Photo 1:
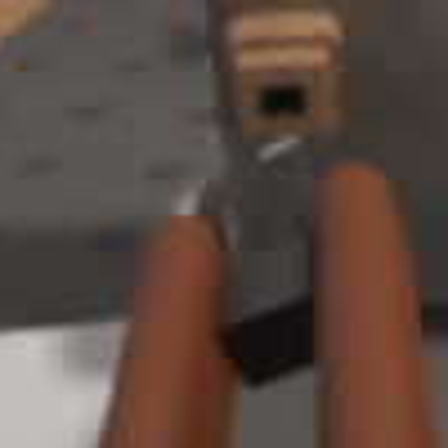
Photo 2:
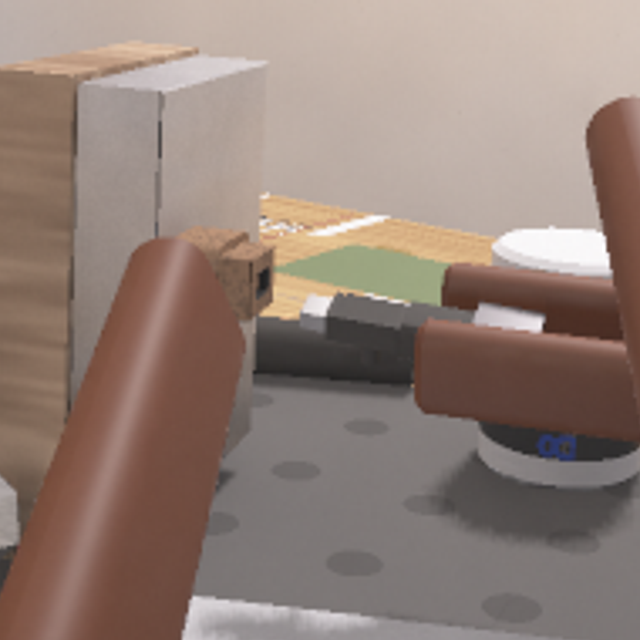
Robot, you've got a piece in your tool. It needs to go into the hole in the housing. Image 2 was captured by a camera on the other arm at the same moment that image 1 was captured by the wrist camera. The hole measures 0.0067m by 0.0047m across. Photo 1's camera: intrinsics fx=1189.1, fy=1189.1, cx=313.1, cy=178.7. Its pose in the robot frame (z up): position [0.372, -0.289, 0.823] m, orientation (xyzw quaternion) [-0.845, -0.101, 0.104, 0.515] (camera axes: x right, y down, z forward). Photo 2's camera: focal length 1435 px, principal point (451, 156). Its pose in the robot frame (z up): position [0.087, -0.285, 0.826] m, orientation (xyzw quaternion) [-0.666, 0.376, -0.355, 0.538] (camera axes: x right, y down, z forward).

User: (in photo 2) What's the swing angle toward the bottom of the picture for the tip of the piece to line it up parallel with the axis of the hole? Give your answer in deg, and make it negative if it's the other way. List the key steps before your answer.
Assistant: Tip at (304, 310)
20 mm back along its center line: (402, 328)
If it were straight, that would be at (403, 323)
The difference has a component of 5.8 px toward the bottom of the picture
At about 5.19 px/mm, that's 5.8 / 5.19 = 1.1 mm
Its back end leans asin(1.1 / 20) = 3° that way, so its tip points toward the top of the picture
Final answer: 3
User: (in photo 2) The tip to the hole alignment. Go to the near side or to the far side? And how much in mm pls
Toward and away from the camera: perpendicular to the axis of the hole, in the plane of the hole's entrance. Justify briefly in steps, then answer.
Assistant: Photo 2: tip at (304, 310), hole at (263, 282)
Photo 1: tip at (283, 152), hole at (282, 101)
Let g be the gap along the axis, d the offset away from photo 2's camera, and s the offset downward in photo 2
s ≈ 4.5 mm
In photo 2 it looks 8.8 mm out along the axis: 0.95 g + 0.3 d = 8.8
In photo 1 it looks 0.4 mm across the axis (right is positive): 0.99 d - 0.16 s = 0.4
Solving: g = 8.9 mm, d = 1.1 mm
Final answer: 1.1 mm to the near side
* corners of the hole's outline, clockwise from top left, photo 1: (259, 88), (303, 85), (305, 113), (262, 116)
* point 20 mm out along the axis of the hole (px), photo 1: (279, 156)
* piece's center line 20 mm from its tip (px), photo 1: (281, 223)
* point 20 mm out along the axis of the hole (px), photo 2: (361, 294)
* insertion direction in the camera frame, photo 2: [-0.98, -0.10, 0.18]
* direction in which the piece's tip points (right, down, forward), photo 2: [-0.97, -0.16, 0.17]
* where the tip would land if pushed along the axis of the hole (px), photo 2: (261, 305)
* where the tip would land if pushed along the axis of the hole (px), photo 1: (284, 128)
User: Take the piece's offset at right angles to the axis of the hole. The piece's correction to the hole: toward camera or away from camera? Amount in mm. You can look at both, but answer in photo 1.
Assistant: Toward camera, 4.6 mm.
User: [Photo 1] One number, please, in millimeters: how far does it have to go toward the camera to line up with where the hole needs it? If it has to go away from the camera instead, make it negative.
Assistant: +4.6 mm
